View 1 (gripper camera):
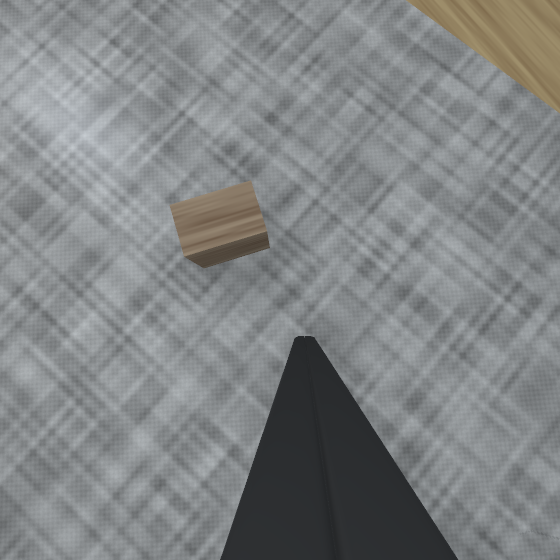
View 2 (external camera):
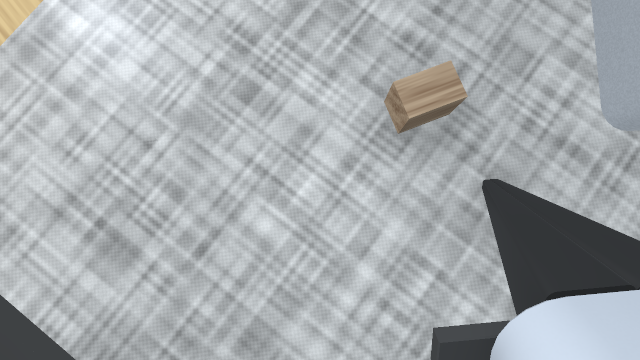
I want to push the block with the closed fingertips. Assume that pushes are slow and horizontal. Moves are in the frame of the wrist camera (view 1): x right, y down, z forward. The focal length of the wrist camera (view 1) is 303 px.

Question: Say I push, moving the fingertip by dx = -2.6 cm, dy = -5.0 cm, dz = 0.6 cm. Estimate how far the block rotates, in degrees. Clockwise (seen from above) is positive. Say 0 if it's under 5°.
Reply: -24

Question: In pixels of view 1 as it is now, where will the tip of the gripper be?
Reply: [246, 229]

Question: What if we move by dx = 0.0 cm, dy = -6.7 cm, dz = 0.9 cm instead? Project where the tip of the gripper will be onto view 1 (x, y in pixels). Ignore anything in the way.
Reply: [302, 195]

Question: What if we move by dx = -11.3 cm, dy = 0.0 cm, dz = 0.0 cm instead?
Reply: [51, 339]

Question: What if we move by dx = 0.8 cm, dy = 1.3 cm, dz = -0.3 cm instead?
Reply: [323, 371]

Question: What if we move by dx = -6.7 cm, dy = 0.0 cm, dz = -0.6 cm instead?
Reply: [147, 342]

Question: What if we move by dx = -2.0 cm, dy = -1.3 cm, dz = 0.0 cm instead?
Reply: [260, 311]
